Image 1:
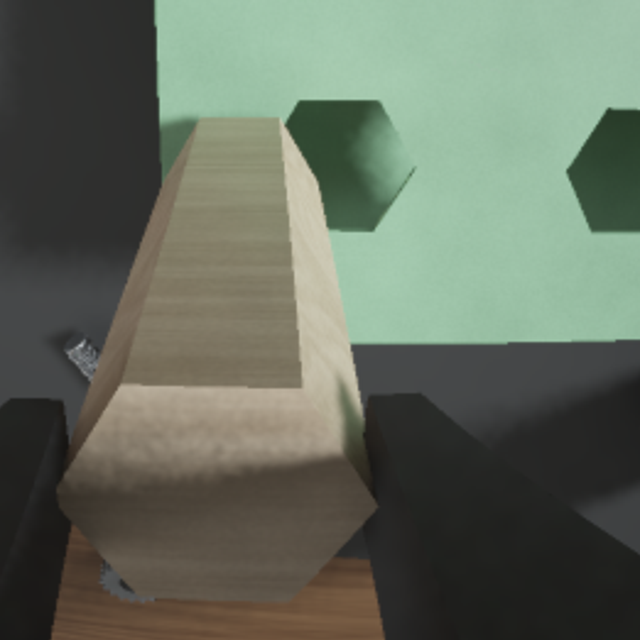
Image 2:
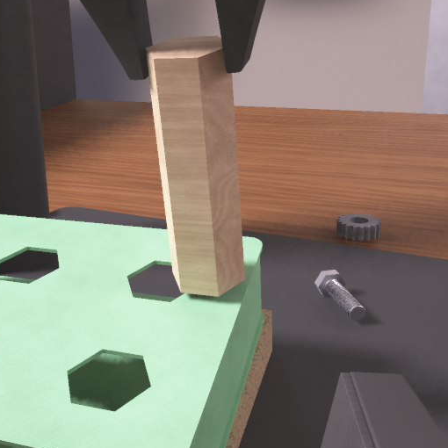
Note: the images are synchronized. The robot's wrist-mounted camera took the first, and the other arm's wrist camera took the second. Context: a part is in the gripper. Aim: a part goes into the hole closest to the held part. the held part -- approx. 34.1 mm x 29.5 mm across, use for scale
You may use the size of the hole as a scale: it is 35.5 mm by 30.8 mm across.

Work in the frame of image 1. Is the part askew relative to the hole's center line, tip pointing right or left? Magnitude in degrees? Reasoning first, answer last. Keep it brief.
Tip at (240, 182)
50 mm back along its center line: (232, 278)
If it were straight, that would be at (226, 277)
The difference has a component of 6.3 px right
At about 6.13 px/mm, that's 6.3 / 6.13 = 1.0 mm
Its tail end leans asin(1.0 / 50) = 1° that way, so its tip points left
Answer: Left, 1°
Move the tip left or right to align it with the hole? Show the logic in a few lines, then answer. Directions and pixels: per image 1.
Tip at (240, 182), hole at (337, 167)
Gap along the axis ≈ 3.7 mm
Pushed straight in, it lands at (241, 177)
Its miss has a component of 97.3 px left
Scale that way ≈ 4.47 px/mm
Offset = 97.3 / 4.47 = 21.8 mm
Answer: Right
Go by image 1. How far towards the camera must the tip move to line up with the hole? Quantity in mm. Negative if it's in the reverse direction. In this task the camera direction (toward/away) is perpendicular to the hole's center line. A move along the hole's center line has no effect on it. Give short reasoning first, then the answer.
Image 1: tip at (240, 182), hole at (337, 167)
Image 2: tip at (208, 275), hole at (162, 280)
Let g be the gap along the axis, d the offset away from image 1's camera, and s the offset to the right in image 1
s ≈ -21.8 mm
In image 1 it looks -1.7 mm out along the axis: 0.3 g + 0.93 d + 0.19 s = -1.7
In image 2 it looks -0.2 mm out along the axis: 0.82 g + 0.54 d + 0.18 s = -0.2
Solving: g = 3.6 mm, d = 1.5 mm
Answer: 1.5
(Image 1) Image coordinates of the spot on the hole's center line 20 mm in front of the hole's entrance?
(344, 196)
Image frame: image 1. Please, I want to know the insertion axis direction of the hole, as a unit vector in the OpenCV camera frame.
[0.10, -0.34, 0.93]
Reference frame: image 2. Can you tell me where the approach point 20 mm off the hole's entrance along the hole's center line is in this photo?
(158, 243)
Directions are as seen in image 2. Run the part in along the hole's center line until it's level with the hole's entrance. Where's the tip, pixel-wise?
(208, 282)
